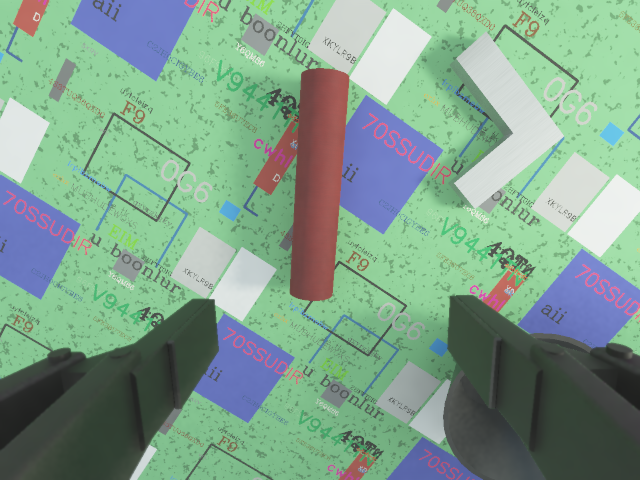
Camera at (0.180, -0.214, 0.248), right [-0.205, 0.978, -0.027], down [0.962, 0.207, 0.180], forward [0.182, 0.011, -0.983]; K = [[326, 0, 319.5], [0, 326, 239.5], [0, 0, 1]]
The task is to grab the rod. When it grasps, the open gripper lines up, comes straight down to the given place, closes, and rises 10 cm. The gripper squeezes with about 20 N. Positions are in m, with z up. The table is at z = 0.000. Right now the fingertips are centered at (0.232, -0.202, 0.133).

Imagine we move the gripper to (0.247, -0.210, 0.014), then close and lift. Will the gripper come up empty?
No.

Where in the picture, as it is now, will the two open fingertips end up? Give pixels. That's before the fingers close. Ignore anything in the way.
(256, 271) and (373, 269)
